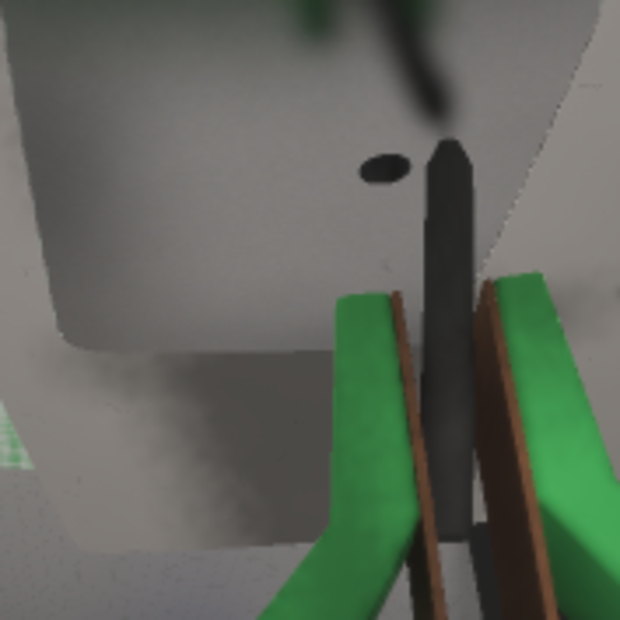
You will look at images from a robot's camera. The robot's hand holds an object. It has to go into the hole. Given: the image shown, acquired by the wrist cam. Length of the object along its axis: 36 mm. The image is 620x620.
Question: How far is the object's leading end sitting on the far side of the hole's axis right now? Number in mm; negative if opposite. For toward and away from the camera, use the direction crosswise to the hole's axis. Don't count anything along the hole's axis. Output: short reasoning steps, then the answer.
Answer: Tip at (449, 144), hole at (385, 169)
Gap along the axis ≈ 1.3 mm
Pushed straight in, it lands at (446, 134)
Its miss has a component of 22.1 px closer to the camera
Scale that way ≈ 5.99 px/mm
Offset = 22.1 / 5.99 = 3.7 mm
So: -3.7
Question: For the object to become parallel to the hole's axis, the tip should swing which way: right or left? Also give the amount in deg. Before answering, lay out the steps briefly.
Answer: Tip at (449, 144)
30 mm back along its center line: (446, 460)
If it were straight, that would be at (511, 448)
The difference has a component of 66.3 px left
At about 12.89 px/mm, that's 66.3 / 12.89 = 5.1 mm
Its tail end leans asin(5.1 / 30) = 10° that way, so its tip points right
So: left, 10 degrees
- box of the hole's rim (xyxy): [358, 153, 411, 184]
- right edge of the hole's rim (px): (411, 164)
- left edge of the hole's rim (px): (358, 174)
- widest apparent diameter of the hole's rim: 53 px
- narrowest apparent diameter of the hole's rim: 30 px
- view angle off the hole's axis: 55 degrees
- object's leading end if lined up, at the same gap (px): (386, 180)
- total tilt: 10 degrees
